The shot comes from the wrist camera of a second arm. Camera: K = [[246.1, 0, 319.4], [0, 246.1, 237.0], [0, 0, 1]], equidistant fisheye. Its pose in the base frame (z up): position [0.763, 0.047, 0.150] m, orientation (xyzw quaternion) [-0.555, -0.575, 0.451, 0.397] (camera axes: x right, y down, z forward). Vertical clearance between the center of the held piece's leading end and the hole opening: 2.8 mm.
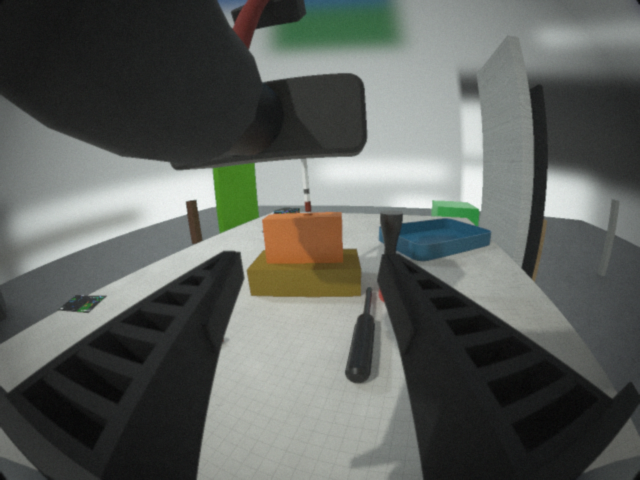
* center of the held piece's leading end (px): (308, 211)
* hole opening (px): (308, 214)
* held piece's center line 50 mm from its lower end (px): (304, 171)
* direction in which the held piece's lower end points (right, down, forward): [0.08, 0.96, 0.27]
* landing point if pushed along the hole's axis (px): (308, 214)
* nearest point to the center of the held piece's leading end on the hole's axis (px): (308, 212)

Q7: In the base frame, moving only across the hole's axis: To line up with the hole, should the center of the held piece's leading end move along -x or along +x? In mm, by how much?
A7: Unclear from this view: probably between 6.0 mm -x and 18.0 mm +x. I'd look again from closer, or from another side.

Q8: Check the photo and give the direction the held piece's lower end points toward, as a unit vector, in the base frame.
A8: [0.01, 0.04, -1.00]

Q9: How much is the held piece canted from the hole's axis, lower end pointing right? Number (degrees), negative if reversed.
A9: 2

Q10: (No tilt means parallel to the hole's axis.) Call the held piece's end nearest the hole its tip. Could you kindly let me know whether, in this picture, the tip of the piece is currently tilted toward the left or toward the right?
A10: The tip is tilted toward the right.

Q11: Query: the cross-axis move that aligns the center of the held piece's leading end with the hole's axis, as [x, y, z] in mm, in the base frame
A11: [3.2, -0.1, 0.0]

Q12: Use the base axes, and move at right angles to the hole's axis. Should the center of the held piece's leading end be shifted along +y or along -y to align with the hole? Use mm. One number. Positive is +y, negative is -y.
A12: -0.1

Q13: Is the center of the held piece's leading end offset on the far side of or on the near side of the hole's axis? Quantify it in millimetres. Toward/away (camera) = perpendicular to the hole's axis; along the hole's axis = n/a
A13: Can't tell exactly from this view: somewhere between 4.0 mm to the near side and 24.0 mm to the far side. I'd look again from closer, or from another side.
